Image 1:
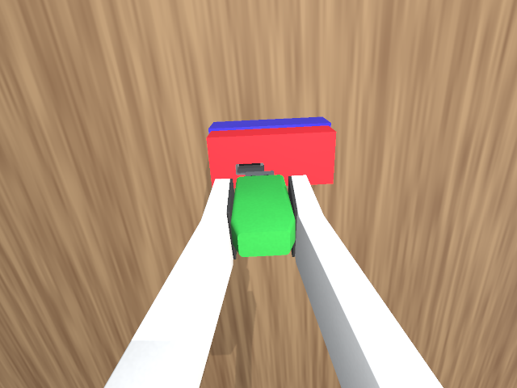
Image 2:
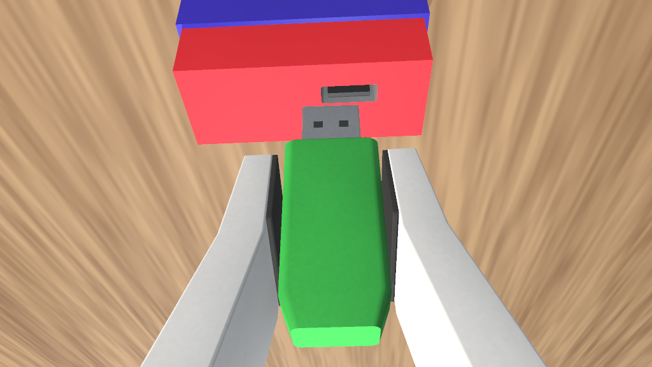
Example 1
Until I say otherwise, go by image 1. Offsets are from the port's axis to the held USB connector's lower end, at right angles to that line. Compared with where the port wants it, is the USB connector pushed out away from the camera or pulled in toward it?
Pushed out
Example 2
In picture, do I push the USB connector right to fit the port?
No
